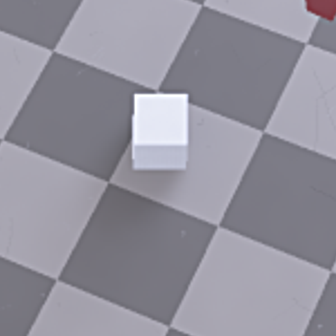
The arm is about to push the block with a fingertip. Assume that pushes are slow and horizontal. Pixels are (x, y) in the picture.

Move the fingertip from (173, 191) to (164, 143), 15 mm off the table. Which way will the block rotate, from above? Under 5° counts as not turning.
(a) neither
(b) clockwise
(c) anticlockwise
a
